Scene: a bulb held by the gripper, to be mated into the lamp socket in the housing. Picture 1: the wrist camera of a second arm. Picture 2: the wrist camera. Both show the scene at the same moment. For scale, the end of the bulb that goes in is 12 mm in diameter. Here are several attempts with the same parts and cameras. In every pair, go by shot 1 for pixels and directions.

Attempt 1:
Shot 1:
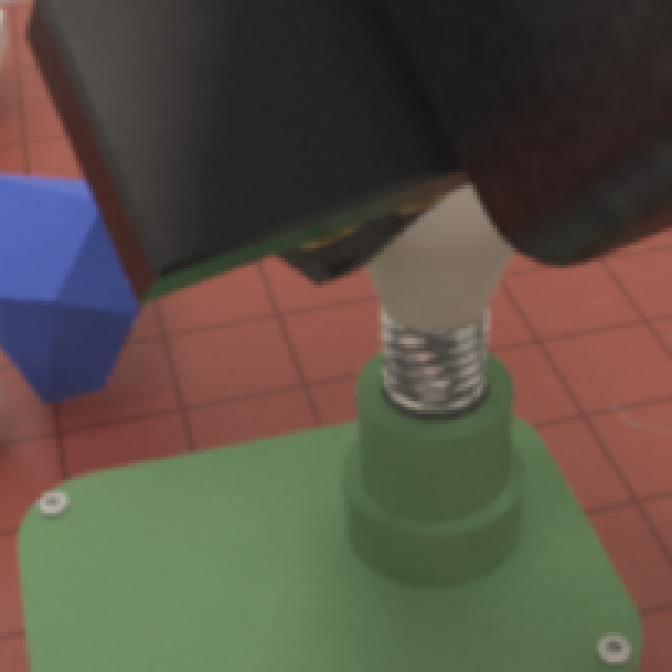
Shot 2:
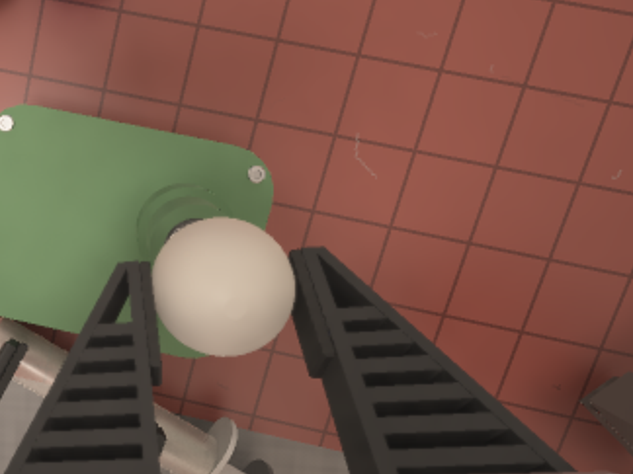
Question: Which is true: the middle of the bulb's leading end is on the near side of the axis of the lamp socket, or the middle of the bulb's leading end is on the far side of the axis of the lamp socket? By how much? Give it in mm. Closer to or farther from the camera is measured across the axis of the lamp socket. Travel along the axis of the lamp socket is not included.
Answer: 0.2 mm to the far side
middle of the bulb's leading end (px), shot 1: (434, 381)
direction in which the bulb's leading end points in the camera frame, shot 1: [0.01, 0.76, 0.65]

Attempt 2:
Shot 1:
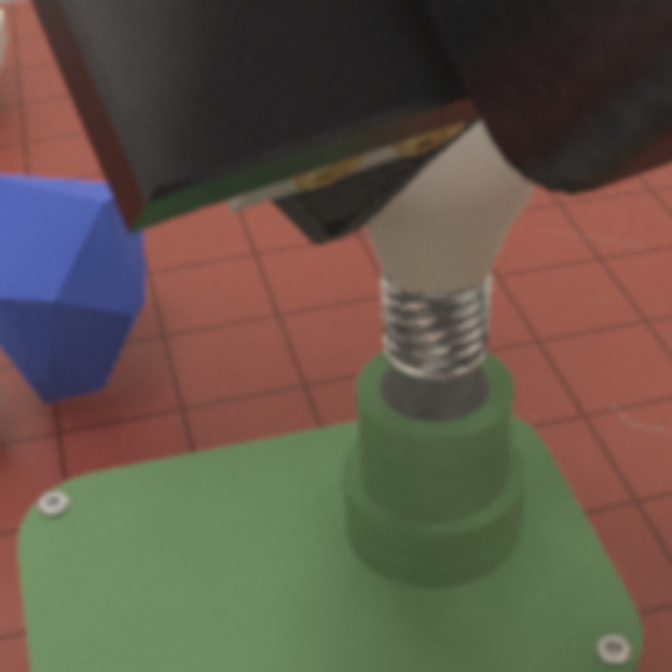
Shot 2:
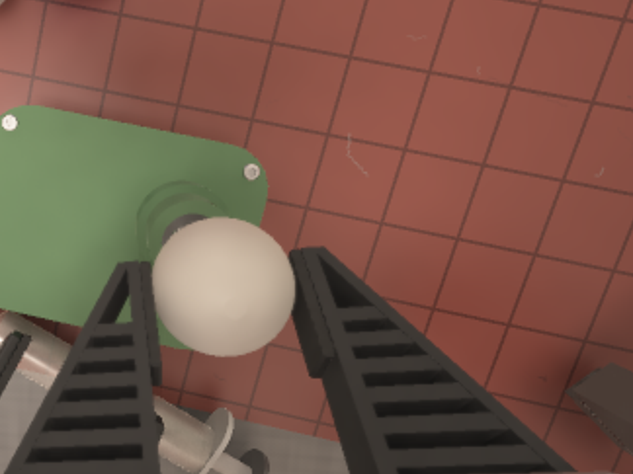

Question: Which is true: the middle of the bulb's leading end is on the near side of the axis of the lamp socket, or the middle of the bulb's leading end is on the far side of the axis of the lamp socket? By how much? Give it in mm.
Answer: 0.0 mm
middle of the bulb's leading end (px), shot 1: (435, 349)
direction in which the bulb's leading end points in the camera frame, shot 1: [0.01, 0.76, 0.65]

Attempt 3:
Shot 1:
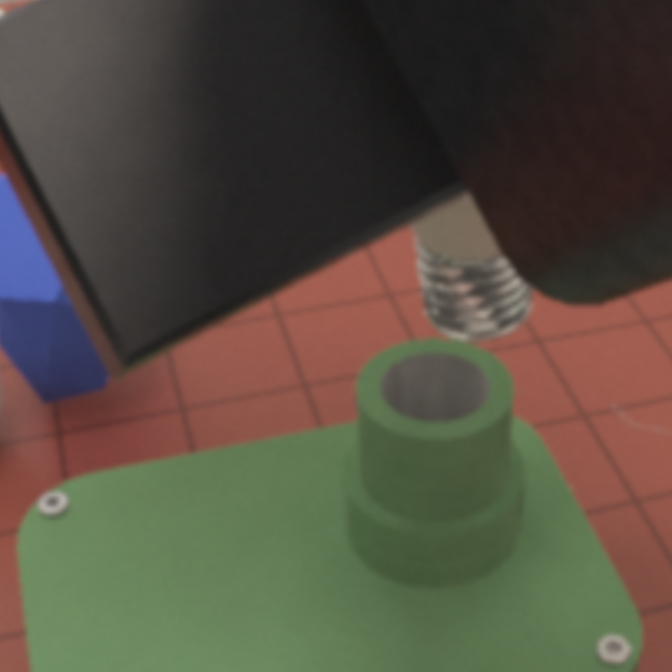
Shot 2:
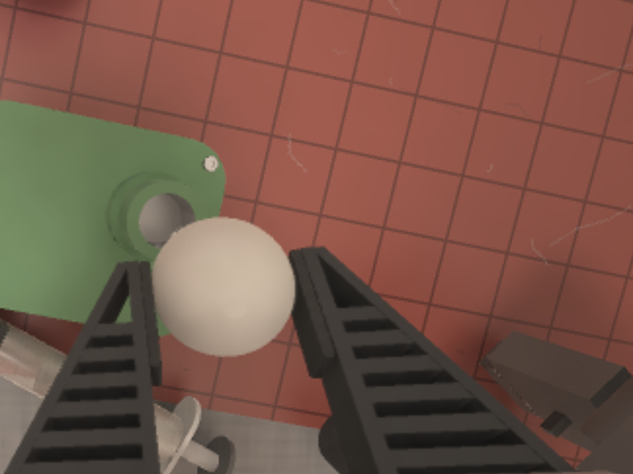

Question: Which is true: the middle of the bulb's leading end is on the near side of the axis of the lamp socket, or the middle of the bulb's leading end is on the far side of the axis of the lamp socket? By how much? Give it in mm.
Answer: 2.5 mm to the near side
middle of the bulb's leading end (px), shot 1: (478, 305)
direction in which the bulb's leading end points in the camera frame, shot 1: [0.10, 0.66, 0.75]

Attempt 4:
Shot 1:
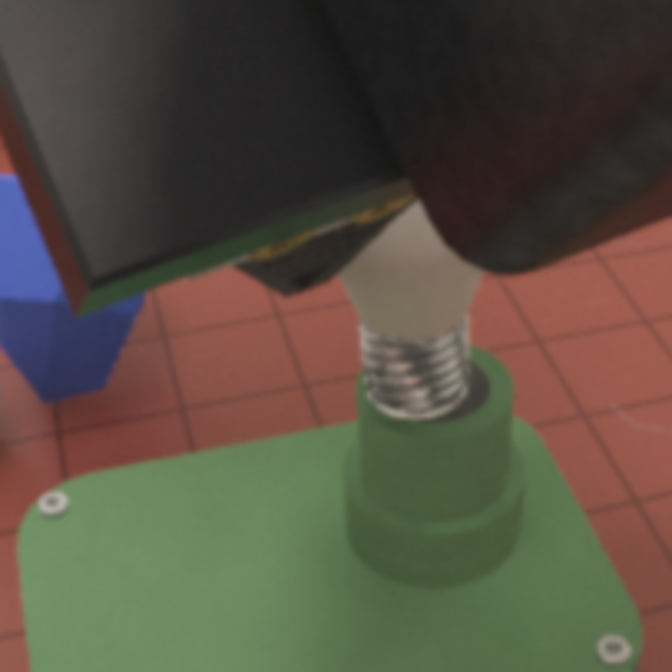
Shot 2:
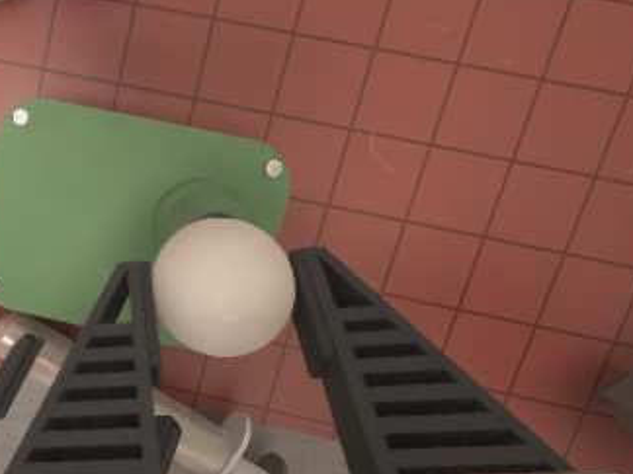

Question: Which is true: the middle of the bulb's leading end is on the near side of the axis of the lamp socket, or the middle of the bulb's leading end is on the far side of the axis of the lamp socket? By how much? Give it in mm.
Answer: 1.3 mm to the near side
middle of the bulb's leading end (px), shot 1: (417, 387)
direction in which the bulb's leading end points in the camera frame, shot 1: [0.05, 0.73, 0.68]

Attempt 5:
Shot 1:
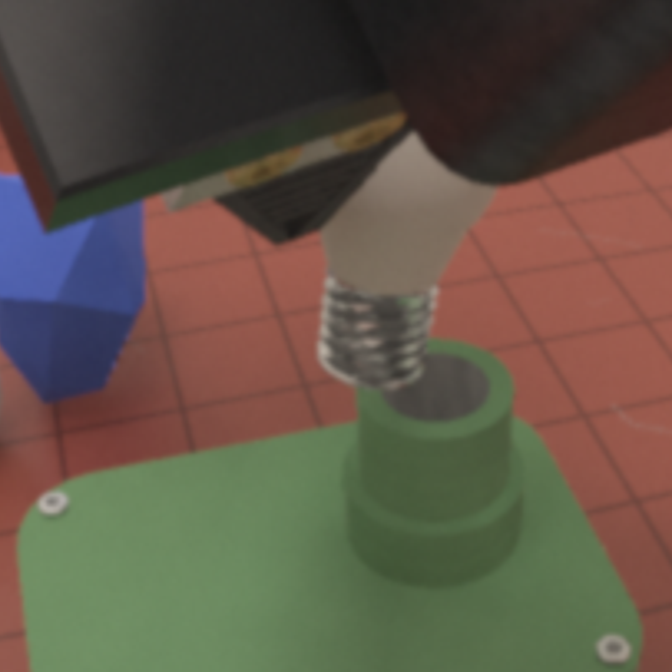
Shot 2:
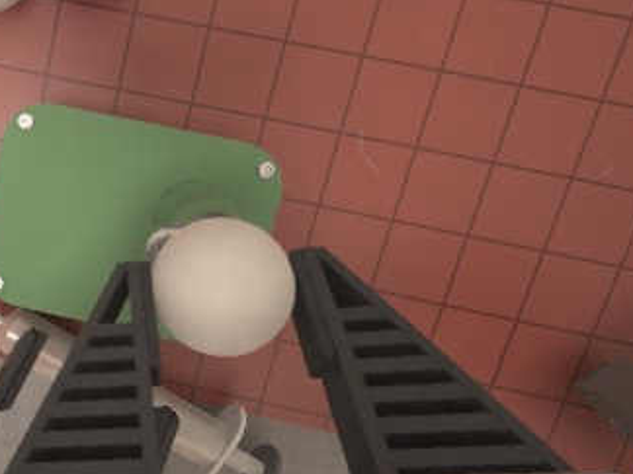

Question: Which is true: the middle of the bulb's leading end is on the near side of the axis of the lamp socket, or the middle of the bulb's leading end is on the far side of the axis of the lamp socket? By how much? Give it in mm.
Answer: 4.4 mm to the near side
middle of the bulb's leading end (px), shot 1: (370, 361)
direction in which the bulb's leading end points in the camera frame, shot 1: [-0.12, 0.81, 0.57]
